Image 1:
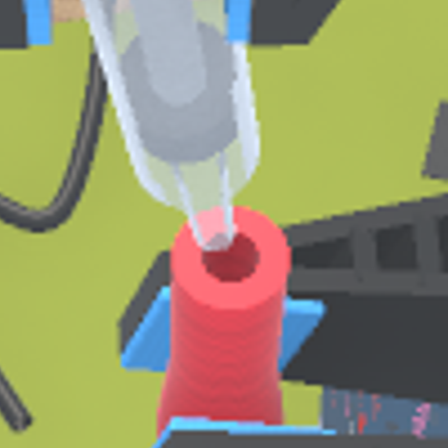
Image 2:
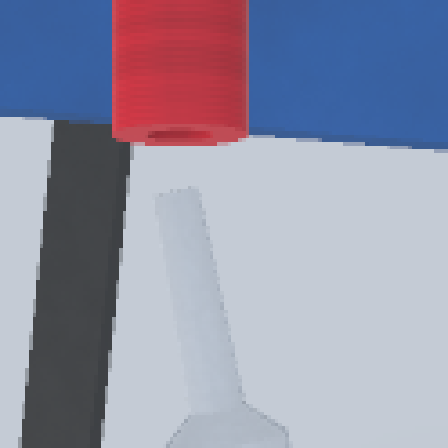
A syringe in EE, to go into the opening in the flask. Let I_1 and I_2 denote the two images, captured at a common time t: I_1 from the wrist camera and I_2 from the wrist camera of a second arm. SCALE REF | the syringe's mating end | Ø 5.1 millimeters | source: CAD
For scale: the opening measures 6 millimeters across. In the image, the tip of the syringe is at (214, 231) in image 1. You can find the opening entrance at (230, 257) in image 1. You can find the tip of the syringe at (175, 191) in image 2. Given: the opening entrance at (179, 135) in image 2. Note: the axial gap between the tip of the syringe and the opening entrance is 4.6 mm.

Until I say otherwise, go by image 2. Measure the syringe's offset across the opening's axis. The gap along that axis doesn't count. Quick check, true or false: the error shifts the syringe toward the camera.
False

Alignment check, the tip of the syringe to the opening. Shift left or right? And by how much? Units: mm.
0 mm

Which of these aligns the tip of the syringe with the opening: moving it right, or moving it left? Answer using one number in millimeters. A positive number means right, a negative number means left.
0

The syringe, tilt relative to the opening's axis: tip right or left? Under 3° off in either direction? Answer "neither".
Left

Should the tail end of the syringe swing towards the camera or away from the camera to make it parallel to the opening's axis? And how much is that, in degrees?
Towards, 7°

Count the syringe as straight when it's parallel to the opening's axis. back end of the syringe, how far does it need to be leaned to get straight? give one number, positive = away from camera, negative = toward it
-7°
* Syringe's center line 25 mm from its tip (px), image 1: (193, 138)
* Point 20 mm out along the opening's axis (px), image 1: (237, 148)
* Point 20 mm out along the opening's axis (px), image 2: (179, 364)
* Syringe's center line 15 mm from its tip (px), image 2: (207, 357)
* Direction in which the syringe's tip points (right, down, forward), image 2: [-0.19, -0.98, -0.10]
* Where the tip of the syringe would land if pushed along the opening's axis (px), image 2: (175, 138)
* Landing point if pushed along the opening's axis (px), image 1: (213, 254)

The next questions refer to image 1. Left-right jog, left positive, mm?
-2 mm
